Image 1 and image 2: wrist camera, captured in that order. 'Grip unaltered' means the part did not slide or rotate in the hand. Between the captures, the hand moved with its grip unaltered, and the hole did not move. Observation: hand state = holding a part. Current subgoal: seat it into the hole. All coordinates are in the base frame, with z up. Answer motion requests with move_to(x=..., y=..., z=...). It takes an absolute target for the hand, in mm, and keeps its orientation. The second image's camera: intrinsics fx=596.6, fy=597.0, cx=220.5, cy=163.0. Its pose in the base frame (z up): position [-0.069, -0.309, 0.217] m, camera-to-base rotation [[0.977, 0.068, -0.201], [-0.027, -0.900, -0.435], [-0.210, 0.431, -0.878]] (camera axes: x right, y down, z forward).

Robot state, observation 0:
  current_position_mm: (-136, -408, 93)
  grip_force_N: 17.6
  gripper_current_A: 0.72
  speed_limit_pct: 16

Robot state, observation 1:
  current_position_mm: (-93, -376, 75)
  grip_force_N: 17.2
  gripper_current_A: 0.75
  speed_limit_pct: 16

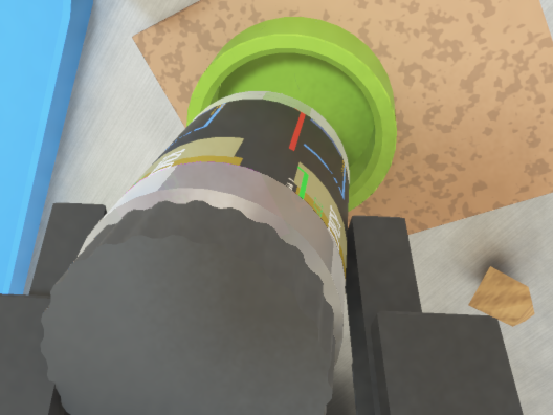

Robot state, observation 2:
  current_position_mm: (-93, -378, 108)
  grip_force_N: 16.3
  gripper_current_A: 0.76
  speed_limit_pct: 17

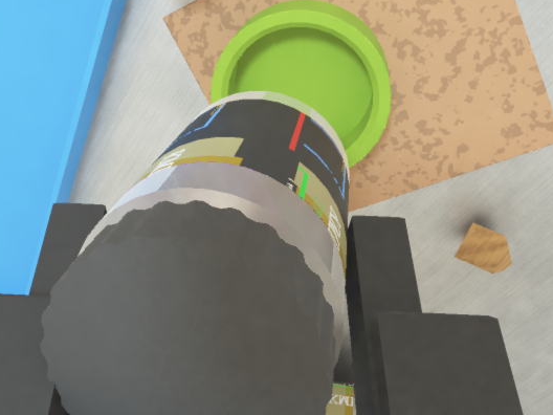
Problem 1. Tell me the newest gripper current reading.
0.76 A

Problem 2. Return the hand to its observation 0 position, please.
move_to(x=-136, y=-408, z=93)

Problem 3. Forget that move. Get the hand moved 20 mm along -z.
move_to(x=-93, y=-378, z=88)
